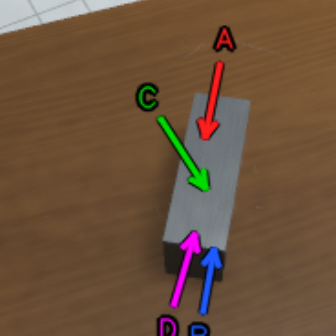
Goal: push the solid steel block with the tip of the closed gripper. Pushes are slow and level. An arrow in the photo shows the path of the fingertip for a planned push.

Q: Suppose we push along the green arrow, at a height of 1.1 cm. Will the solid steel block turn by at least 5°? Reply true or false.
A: true
